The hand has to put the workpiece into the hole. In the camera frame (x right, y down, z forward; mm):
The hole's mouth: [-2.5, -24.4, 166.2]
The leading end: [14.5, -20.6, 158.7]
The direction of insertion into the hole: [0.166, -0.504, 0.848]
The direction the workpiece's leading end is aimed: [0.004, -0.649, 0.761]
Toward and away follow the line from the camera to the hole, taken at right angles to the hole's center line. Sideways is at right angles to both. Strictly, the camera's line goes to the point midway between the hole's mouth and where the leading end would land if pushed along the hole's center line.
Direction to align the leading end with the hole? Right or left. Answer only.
Left

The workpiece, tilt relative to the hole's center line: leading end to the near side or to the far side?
Near side

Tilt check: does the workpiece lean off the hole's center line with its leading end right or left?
Left

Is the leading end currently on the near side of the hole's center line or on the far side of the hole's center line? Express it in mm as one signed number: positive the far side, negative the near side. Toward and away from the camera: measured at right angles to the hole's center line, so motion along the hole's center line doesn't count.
-6
